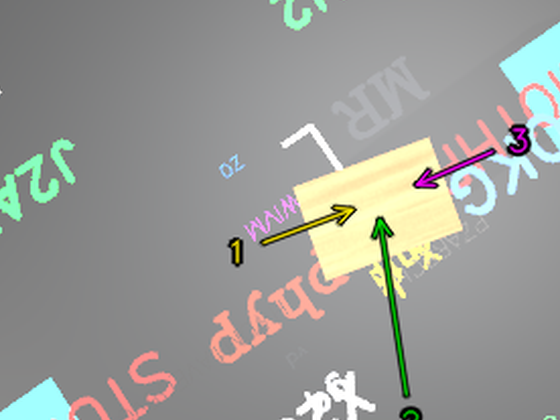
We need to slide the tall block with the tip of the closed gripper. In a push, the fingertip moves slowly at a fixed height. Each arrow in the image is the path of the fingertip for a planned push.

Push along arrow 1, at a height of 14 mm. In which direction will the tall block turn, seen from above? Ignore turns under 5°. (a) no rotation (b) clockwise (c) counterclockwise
a

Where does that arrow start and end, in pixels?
From (263, 242) to (352, 209)
